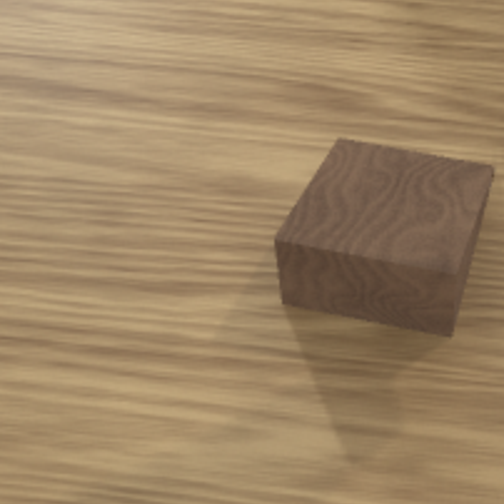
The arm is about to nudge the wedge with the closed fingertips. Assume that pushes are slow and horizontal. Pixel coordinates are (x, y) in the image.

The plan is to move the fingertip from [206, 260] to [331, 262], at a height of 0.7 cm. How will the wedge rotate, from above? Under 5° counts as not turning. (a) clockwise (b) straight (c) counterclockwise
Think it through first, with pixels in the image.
In the image, it goes mostly right.
The center of mass is at [385, 236]. Projected to the push's height, it's at [385, 243].
The push's line passes below the center of mass.
Pushing right, below the center of mass, turns it counterclockwise.
Answer: c
